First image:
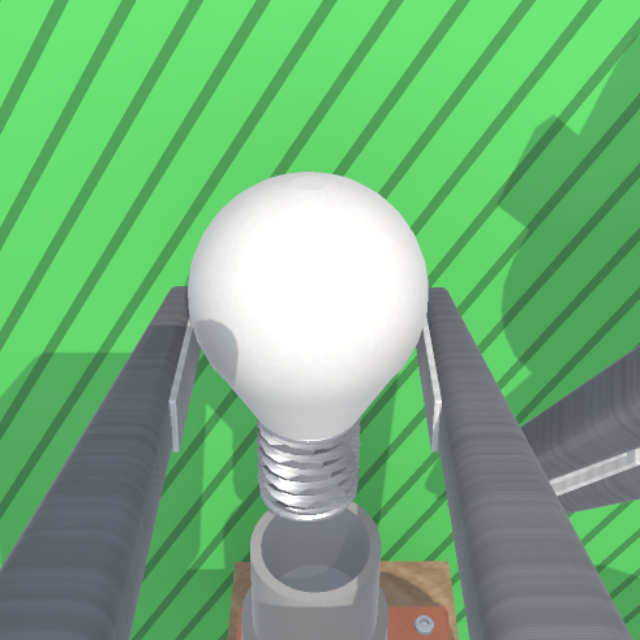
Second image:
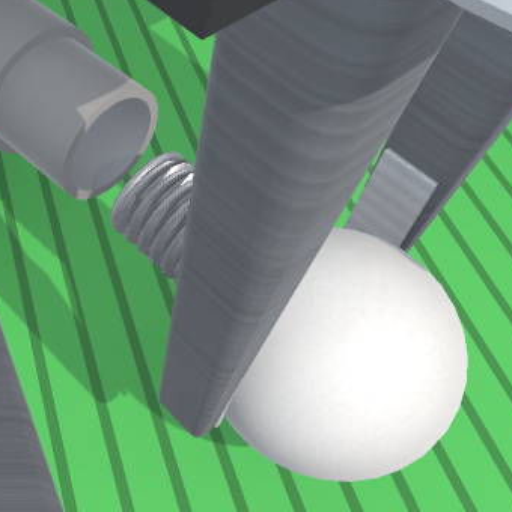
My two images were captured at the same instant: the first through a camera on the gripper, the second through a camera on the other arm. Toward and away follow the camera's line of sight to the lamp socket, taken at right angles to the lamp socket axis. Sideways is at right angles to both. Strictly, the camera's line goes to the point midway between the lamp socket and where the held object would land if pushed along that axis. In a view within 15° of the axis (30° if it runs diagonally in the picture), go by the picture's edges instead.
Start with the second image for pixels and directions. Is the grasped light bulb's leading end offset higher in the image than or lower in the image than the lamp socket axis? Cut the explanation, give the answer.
Lower

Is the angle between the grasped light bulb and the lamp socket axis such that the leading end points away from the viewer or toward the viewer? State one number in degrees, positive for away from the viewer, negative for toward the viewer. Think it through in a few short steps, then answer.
If it were straight, the grasped light bulb would be seen about 63° from end-on
It's seen about 68° from end-on
Its tail end leans 68 - 63 = 5° away from the viewer, so its leading end points toward the viewer
Final answer: -5

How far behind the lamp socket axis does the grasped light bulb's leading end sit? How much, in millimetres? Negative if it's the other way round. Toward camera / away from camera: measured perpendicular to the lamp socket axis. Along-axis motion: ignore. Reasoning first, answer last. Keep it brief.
The second image: leading end at (144, 189), lamp socket at (111, 145)
The first image: leading end at (308, 487), lamp socket at (315, 544)
Let g be the gap along the axis, d the offset away from the second image's camera, and s the offset downward in the second image
s ≈ 2.4 mm
In the second image it looks 8.8 mm out along the axis: 0.87 g + 0.5 d = 8.8
In the first image it looks -1.4 mm across the axis (right is positive): -0.64 d + 0.77 s = -1.4
Solving: g = 7.2 mm, d = 5.1 mm
Final answer: +5.1
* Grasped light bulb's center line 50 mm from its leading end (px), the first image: (309, 221)
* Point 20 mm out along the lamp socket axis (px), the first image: (317, 457)
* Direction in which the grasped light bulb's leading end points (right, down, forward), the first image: [-0.02, 0.92, 0.40]
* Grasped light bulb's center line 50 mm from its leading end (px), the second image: (397, 410)
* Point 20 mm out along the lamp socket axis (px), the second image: (201, 213)
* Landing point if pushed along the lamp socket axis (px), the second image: (114, 165)
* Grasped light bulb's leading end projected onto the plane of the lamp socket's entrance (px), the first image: (308, 517)

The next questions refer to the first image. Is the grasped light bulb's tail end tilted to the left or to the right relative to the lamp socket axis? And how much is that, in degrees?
0°
